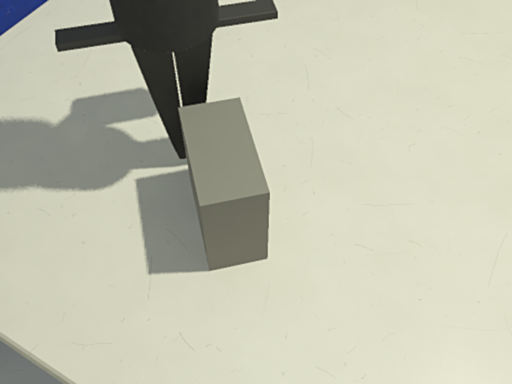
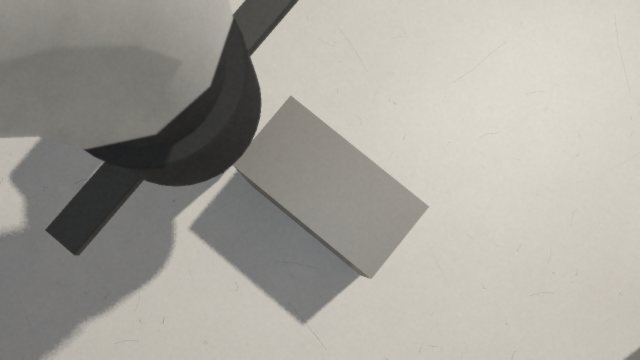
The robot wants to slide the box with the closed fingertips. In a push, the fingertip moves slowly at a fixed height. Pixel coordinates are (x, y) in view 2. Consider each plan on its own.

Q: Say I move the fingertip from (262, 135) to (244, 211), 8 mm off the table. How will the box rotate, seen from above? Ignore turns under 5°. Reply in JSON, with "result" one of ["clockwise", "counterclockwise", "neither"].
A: {"result": "counterclockwise"}

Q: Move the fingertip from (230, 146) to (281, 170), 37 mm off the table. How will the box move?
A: It slides along with almost no turn.
